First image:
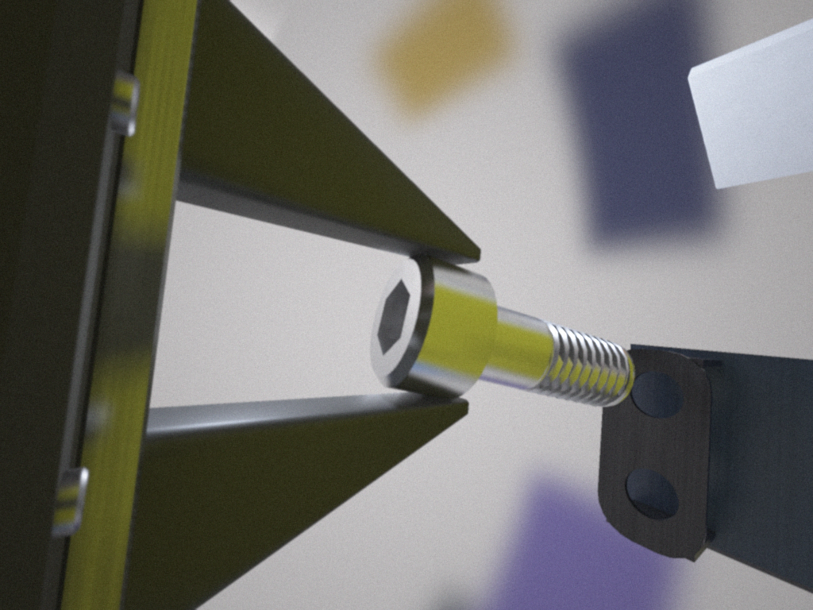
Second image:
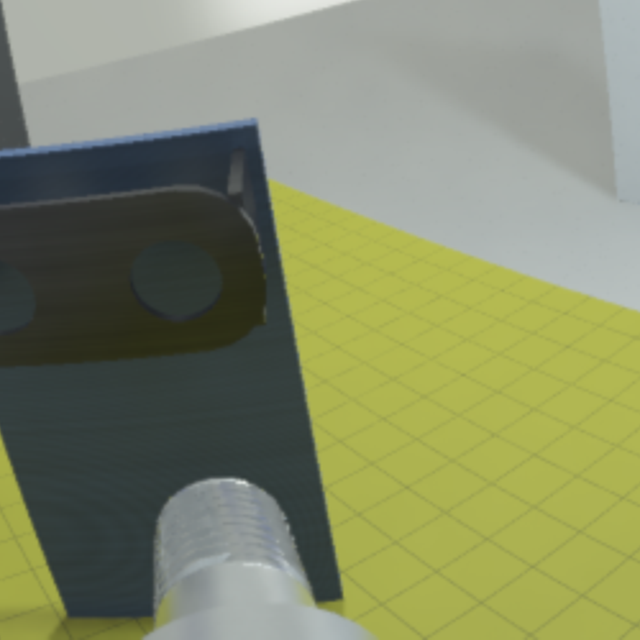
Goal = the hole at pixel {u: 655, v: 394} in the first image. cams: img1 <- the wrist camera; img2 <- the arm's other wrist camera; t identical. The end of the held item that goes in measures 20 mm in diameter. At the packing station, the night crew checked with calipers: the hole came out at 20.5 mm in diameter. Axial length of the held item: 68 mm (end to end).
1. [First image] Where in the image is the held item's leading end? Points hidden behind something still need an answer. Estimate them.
(603, 373)

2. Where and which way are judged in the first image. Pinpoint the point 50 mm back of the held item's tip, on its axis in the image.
(460, 335)

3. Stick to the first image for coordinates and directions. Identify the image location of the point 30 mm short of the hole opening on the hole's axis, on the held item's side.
(628, 398)

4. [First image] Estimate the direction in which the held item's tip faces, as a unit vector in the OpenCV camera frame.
[0.90, 0.26, 0.36]

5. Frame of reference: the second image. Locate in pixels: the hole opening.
(175, 281)

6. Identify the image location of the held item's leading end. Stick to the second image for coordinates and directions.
(220, 532)

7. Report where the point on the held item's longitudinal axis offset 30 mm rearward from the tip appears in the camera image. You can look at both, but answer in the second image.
(237, 626)

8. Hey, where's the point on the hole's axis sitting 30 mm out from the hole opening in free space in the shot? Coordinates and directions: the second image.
(161, 347)

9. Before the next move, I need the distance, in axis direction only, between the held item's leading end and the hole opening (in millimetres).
75.7 mm

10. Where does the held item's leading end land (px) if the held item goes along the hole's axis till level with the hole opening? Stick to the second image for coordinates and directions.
(236, 311)

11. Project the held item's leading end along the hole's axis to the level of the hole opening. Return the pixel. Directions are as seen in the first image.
(682, 371)

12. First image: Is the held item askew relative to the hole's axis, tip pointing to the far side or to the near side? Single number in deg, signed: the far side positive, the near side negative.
-13

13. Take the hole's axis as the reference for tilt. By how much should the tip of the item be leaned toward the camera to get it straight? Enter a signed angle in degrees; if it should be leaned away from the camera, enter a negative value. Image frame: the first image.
-13°

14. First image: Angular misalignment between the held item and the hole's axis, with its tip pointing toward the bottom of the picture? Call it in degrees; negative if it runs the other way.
13

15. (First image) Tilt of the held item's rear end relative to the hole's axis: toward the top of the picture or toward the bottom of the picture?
Up

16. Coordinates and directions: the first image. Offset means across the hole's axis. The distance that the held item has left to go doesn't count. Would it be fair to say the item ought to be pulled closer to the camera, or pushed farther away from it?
pushed

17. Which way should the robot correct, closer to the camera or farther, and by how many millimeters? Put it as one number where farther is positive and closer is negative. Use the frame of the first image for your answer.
+12.5 mm

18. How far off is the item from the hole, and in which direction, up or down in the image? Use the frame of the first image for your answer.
8.7 mm up

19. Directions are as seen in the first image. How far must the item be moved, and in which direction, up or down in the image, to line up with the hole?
8.7 mm down
